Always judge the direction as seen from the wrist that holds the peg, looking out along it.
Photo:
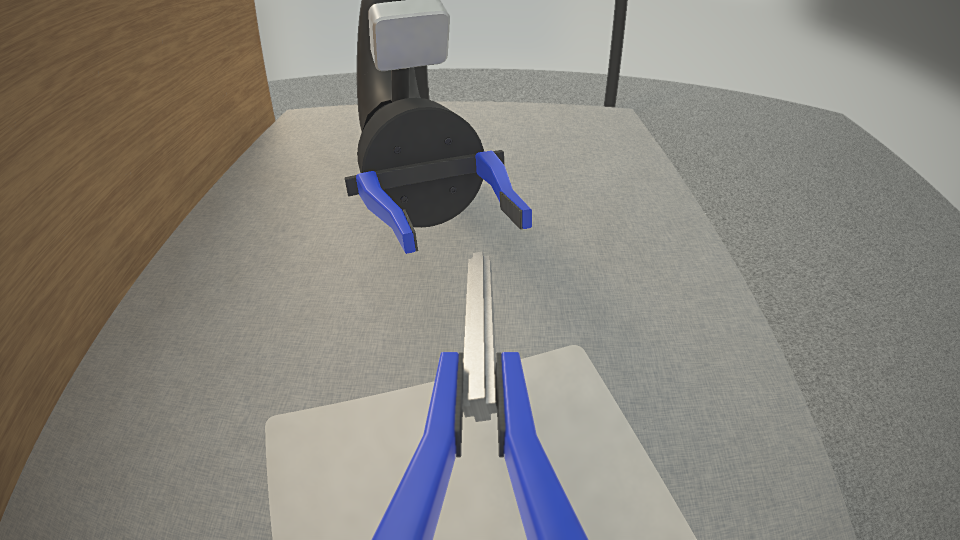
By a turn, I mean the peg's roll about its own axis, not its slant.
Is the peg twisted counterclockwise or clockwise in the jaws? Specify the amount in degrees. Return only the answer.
12° counterclockwise
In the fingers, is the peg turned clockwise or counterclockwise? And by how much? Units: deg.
12° counterclockwise
